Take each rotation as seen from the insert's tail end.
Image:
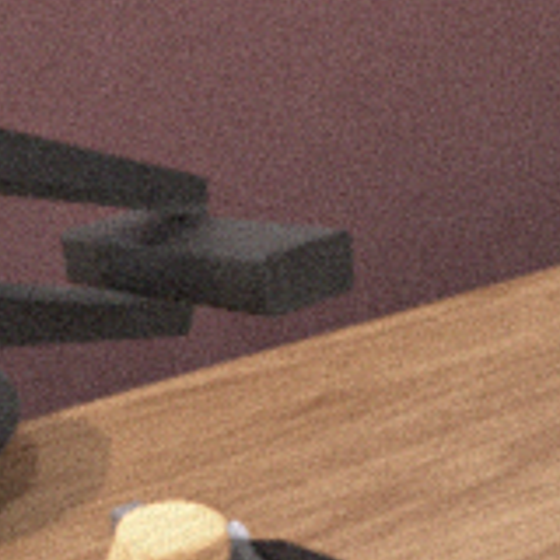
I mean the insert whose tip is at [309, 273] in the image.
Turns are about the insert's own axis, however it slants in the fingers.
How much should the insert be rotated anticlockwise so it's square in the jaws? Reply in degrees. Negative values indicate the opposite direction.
+18
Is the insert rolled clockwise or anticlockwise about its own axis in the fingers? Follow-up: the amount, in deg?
clockwise, 18°
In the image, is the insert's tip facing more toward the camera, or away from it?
toward
